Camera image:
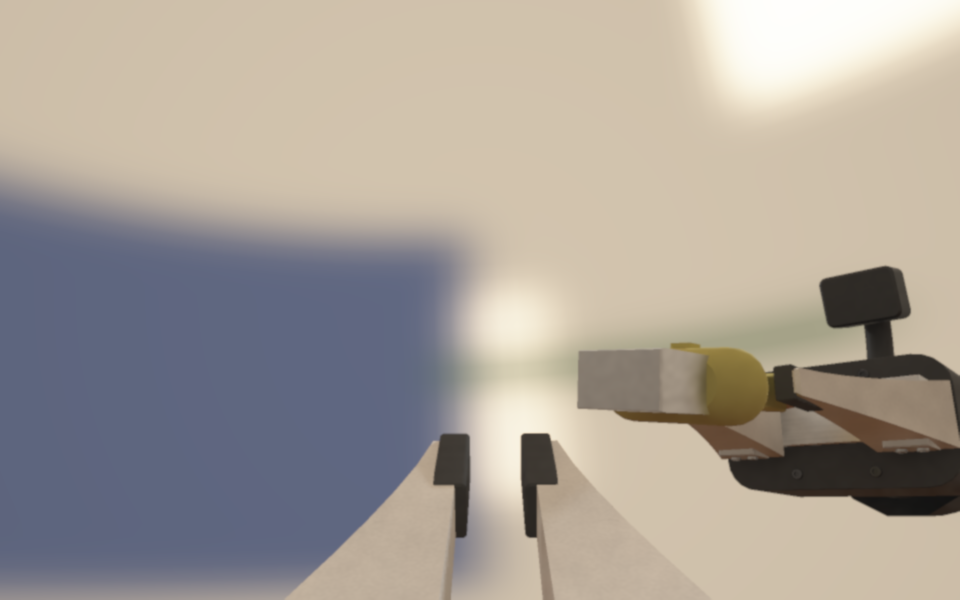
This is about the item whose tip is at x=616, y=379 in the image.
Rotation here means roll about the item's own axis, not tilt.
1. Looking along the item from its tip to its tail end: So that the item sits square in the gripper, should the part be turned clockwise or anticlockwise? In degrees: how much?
7.0° anticlockwise
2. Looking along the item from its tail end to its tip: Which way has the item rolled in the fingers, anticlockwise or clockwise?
anticlockwise
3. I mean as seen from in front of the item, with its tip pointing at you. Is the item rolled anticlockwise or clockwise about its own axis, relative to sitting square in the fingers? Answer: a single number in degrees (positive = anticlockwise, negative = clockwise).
-7.0
